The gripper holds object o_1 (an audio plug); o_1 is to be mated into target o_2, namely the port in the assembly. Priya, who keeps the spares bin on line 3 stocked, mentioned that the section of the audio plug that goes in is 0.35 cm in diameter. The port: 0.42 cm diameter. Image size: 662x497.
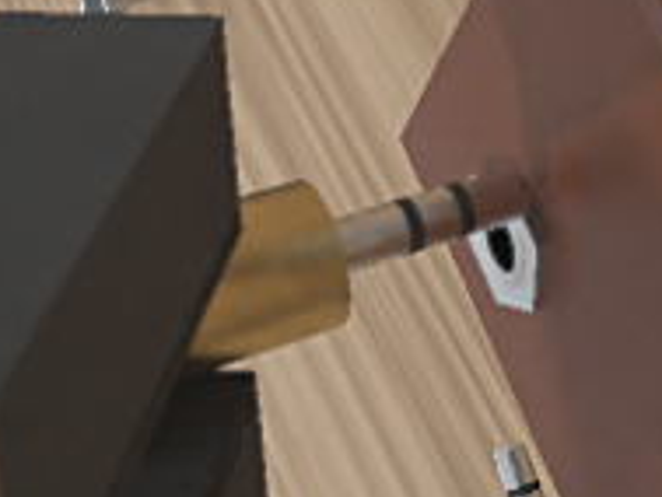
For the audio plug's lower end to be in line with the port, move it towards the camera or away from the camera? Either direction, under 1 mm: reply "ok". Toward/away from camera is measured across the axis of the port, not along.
away

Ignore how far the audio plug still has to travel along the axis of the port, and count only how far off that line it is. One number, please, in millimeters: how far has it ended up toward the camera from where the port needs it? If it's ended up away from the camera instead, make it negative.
+6 mm

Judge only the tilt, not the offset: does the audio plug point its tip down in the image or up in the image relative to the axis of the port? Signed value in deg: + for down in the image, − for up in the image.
0

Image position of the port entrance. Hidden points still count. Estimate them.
(500, 242)

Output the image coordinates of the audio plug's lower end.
(520, 190)

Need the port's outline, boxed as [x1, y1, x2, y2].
[485, 211, 516, 272]

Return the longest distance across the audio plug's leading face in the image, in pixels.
38 px

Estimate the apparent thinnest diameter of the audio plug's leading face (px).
16 px

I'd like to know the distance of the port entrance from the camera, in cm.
11.7 cm

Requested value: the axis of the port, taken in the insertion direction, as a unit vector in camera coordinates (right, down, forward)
[0.85, -0.21, 0.49]

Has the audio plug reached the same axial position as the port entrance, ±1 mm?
yes

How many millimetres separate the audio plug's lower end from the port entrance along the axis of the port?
0 mm

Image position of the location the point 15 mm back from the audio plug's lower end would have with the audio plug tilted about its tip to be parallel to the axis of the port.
(303, 258)

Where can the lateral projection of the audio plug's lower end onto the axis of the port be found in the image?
(498, 242)

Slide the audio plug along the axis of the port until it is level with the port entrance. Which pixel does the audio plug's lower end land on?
(522, 190)

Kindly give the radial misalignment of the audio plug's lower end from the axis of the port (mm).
6 mm
